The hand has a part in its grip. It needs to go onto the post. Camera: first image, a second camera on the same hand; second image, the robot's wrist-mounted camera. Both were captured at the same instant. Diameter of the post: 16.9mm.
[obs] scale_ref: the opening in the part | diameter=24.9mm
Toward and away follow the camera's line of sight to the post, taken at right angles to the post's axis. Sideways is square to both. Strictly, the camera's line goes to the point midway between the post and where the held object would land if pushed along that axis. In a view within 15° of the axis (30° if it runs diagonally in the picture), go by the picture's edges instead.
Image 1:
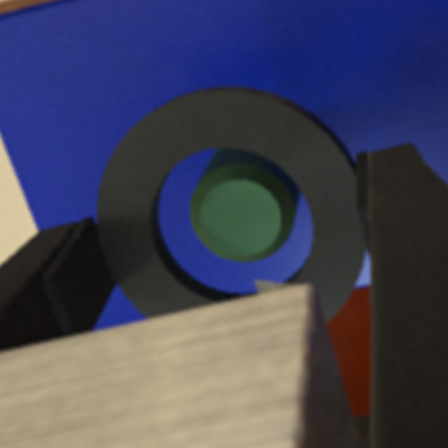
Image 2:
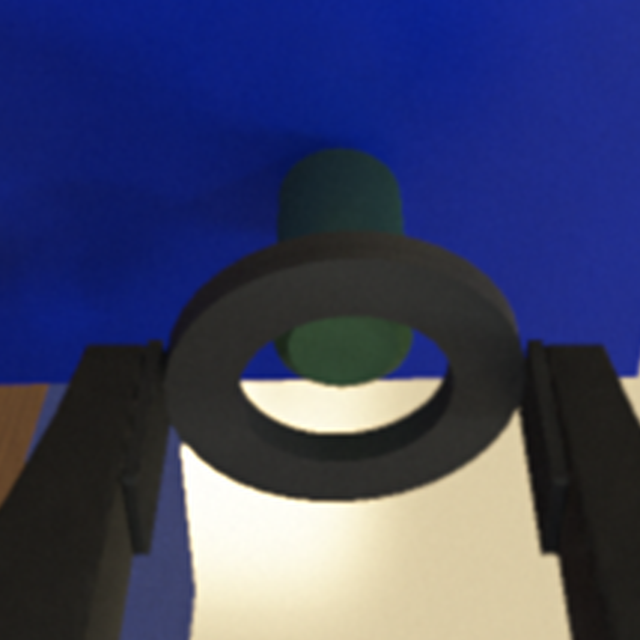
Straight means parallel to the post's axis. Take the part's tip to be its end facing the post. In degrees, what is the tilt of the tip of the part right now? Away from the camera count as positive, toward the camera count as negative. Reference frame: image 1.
+2°

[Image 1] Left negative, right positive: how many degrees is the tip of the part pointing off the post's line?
5°
